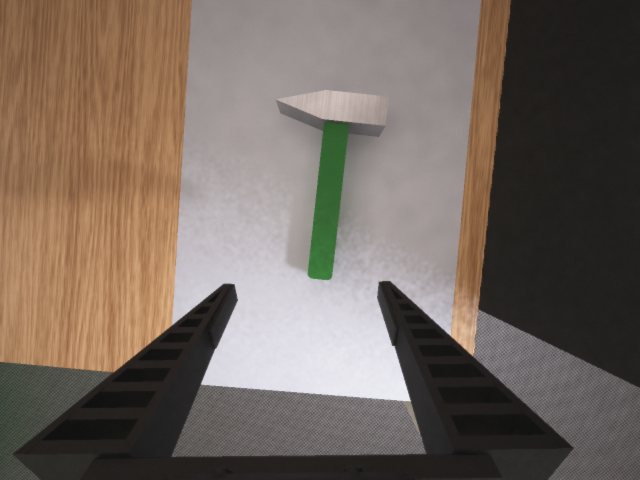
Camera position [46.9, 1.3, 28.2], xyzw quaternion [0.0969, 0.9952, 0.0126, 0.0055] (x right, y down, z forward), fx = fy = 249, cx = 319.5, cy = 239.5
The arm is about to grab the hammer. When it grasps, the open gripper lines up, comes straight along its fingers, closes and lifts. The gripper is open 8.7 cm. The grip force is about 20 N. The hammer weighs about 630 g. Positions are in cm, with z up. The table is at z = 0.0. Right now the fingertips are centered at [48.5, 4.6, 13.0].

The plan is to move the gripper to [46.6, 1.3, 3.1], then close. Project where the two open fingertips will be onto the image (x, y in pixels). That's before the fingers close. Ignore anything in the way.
[281, 234] and [368, 232]

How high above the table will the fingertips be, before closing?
3.1 cm

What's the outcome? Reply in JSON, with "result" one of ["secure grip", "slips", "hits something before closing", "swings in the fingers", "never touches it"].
{"result": "never touches it"}

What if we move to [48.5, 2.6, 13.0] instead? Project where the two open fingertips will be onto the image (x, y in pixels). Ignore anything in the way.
[230, 260] and [371, 258]

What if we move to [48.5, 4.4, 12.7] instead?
[237, 287] and [376, 284]

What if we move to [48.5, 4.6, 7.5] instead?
[259, 276] and [363, 274]

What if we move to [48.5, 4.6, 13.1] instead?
[235, 291] and [377, 289]
